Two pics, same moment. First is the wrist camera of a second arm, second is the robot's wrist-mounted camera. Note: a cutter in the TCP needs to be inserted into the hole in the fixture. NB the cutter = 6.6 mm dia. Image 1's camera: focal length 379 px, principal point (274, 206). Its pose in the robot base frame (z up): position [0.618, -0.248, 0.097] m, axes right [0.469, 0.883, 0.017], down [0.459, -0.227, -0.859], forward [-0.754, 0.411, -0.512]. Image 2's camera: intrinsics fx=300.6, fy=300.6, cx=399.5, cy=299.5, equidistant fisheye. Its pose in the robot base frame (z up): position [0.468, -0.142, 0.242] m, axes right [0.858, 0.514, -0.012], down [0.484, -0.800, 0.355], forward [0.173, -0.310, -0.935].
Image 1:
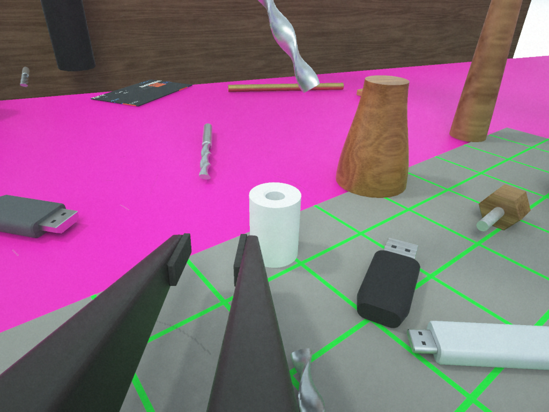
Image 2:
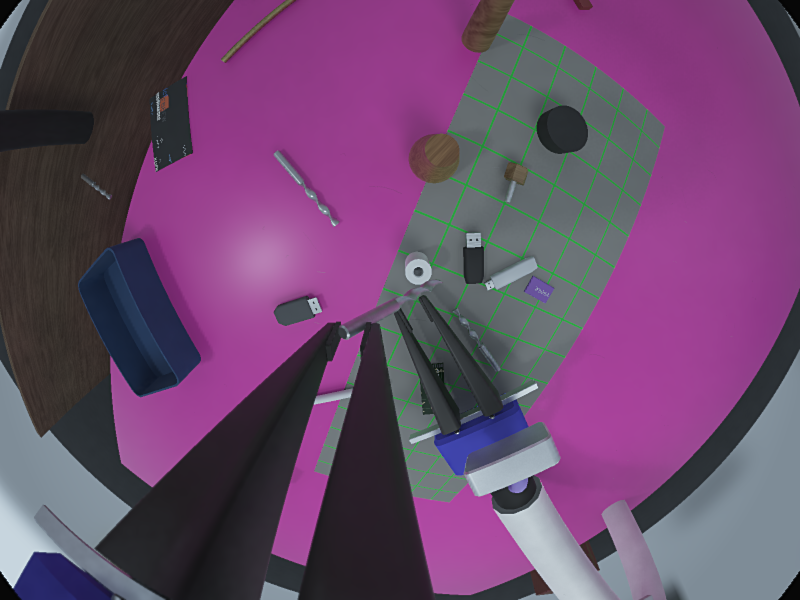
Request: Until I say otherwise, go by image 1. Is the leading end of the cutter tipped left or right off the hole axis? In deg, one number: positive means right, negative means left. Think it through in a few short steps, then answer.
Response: Leading end at (311, 88)
20 mm back along its center line: (282, 29)
If it were straight, that would be at (316, 19)
The difference has a component of 33.4 px left
At about 3.3 px/mm, that's 33.4 / 3.3 = 10.1 mm
Its tail end leans asin(10.1 / 20) = 30° that way, so its leading end points right
Final answer: +30
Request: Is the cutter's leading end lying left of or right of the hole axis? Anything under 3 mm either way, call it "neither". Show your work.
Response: Leading end at (311, 88), hole at (275, 194)
Gap along the axis ≈ 39.6 mm
Pushed straight in, it lands at (304, 195)
Its miss has a component of 29.4 px right
Scale that way ≈ 2.66 px/mm
Offset = 29.4 / 2.66 = 11.1 mm
Final answer: right
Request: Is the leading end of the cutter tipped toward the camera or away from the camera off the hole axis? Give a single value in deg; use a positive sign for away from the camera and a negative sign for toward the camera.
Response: -17
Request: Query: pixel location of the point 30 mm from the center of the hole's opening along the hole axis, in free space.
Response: (276, 116)
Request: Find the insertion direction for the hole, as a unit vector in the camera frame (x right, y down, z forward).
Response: [-0.02, 0.86, 0.51]
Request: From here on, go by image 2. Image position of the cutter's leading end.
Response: (437, 281)
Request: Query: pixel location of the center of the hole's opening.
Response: (418, 272)
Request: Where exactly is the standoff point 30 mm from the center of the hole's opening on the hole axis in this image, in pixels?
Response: (420, 284)
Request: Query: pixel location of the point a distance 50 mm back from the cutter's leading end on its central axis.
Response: (388, 308)
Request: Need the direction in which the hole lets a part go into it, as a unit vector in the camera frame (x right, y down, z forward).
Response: [0.01, -0.36, 0.93]
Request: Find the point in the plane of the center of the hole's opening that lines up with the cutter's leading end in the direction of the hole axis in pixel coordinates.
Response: (431, 265)
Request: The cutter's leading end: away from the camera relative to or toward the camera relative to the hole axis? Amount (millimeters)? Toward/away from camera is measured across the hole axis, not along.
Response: toward, 2.1 mm
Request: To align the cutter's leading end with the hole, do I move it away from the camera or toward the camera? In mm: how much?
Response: away, 2.1 mm
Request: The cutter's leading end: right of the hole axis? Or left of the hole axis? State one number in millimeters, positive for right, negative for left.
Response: +10.9
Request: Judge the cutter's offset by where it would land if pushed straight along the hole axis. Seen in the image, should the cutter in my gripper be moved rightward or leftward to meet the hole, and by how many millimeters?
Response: Leftward, 10.9 mm
